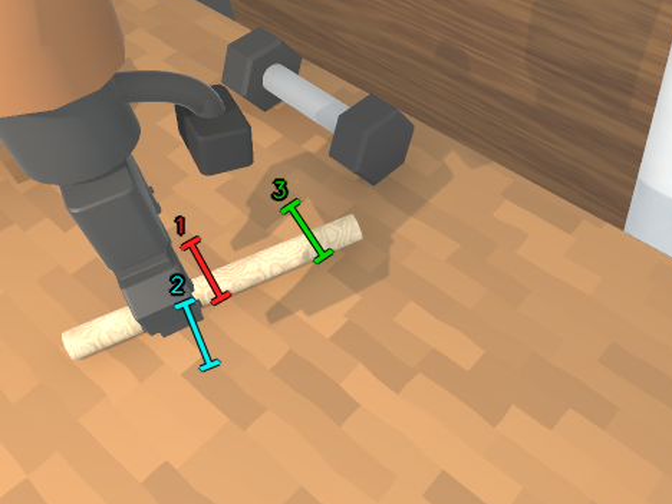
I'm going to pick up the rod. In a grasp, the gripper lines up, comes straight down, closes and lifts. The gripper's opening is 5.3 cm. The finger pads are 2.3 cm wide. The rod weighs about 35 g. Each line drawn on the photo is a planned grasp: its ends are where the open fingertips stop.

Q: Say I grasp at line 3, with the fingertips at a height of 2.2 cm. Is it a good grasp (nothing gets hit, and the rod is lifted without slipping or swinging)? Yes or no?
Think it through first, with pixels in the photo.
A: Open fingertips: [290, 206] and [323, 256]
Way in: clear.
Between the pads: nothing. They close 0.2 cm short of it.
Answer: No
